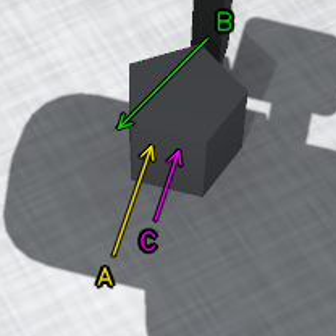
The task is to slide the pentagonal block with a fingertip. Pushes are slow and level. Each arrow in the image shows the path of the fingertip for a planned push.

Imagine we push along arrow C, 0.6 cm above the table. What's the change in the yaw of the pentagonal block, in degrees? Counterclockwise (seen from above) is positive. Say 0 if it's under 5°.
0
